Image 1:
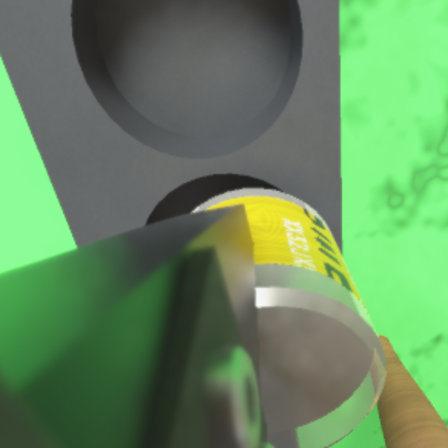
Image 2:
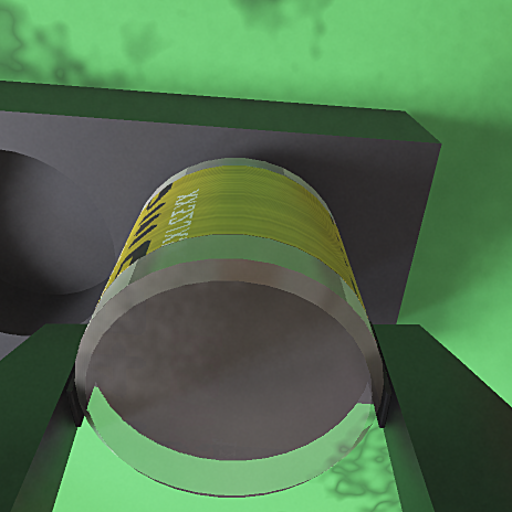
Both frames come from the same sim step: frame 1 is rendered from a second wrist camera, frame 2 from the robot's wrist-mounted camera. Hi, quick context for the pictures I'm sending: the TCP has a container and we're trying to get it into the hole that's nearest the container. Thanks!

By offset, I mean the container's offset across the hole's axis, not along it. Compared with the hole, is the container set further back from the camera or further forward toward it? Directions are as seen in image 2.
Further forward
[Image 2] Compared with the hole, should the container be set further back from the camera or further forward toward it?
Further back
